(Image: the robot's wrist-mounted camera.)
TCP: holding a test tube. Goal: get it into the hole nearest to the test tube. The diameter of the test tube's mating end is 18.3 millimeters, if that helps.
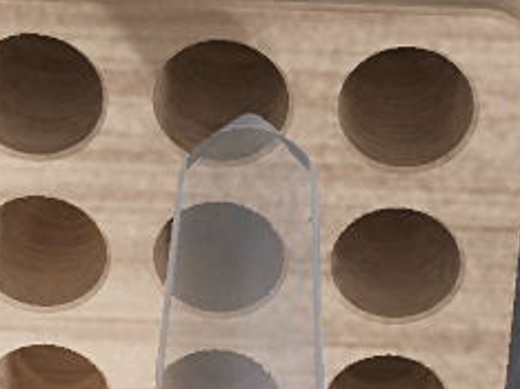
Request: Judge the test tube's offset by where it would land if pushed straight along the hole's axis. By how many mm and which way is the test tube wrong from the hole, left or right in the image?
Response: 4.5 mm right
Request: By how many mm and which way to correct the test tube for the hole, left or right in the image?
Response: 4.5 mm left
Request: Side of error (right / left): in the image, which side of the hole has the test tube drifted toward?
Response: Right
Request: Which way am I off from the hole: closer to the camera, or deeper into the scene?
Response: Closer to the camera.
